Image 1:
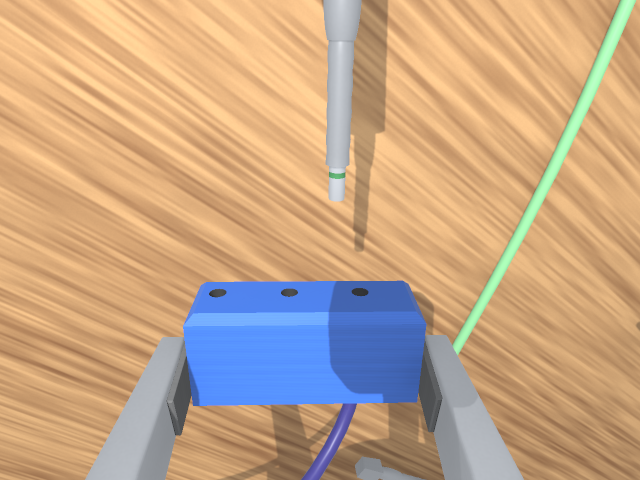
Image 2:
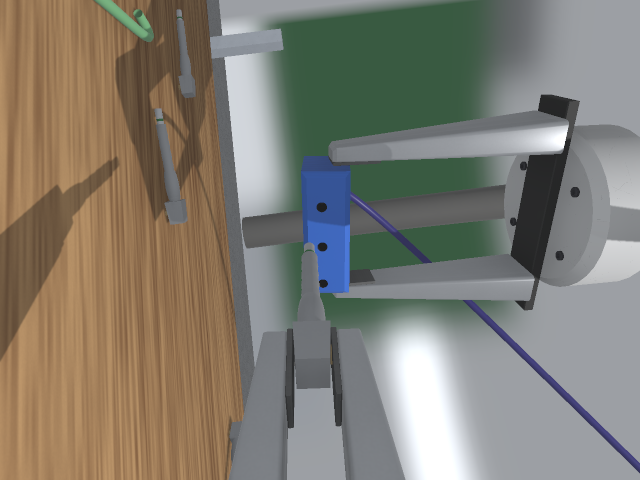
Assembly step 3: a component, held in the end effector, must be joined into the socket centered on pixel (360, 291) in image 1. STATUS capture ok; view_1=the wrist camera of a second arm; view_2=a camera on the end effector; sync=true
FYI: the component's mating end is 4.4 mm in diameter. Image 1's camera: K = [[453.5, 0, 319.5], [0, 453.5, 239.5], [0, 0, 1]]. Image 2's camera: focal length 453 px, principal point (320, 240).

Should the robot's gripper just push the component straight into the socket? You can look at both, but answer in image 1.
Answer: No. Tilt the component's back end 3 degrees away from the viewer, pivoting on its tip. Shift the component 7.5 mm to the right and 4.1 mm toward the viewer. Then guide it straight in.
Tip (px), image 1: (336, 198)
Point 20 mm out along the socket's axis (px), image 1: (363, 226)
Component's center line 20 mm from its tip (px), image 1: (338, 124)
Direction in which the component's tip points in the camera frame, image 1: [-0.01, 0.90, 0.44]
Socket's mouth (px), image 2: (321, 207)
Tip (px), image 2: (309, 247)
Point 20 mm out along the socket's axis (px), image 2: (320, 225)
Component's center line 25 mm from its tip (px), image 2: (310, 278)
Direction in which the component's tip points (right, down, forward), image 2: [-0.04, -0.43, 0.90]
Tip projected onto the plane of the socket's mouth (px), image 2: (311, 221)
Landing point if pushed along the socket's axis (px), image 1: (334, 284)
